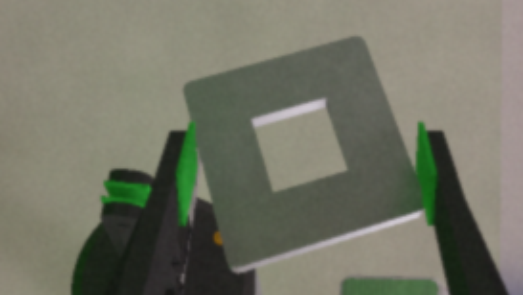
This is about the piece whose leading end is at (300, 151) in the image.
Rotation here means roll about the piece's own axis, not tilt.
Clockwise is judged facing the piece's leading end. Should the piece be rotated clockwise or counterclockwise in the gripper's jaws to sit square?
Counterclockwise

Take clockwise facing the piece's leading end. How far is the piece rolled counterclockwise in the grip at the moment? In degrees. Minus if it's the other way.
-17

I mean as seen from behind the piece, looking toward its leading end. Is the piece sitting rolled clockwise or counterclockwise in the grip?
Counterclockwise
